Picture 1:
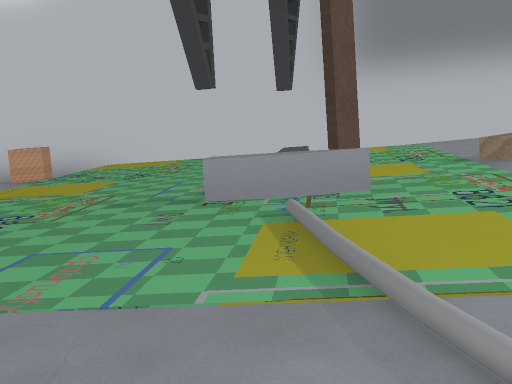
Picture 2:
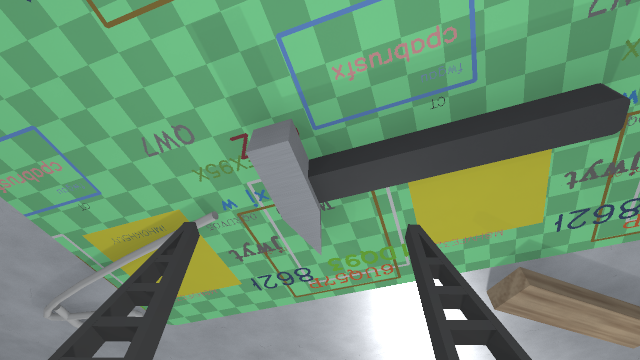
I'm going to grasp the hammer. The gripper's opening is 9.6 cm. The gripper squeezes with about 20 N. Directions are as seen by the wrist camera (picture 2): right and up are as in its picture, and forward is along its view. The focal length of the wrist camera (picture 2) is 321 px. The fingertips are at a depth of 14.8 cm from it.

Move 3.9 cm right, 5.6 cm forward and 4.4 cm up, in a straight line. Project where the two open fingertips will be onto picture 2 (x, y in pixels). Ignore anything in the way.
(292, 146) and (443, 147)

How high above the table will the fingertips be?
-1.1 cm

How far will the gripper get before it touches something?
About 4.6 cm
